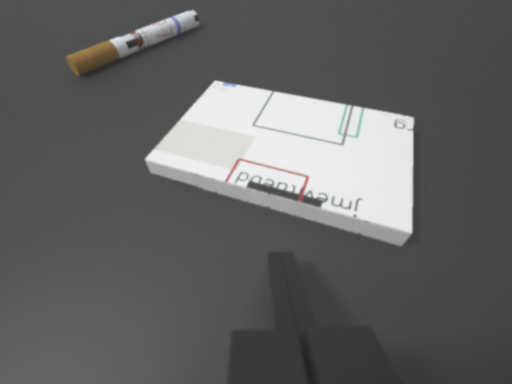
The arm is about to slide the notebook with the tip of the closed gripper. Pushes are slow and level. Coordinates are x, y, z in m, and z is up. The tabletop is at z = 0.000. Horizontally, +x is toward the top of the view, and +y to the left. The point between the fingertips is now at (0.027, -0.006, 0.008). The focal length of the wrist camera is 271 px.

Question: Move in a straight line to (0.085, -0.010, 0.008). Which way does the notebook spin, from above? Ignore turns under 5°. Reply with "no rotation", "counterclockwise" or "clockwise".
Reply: no rotation

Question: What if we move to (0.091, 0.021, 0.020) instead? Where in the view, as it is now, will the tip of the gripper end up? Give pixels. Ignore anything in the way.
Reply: (225, 144)
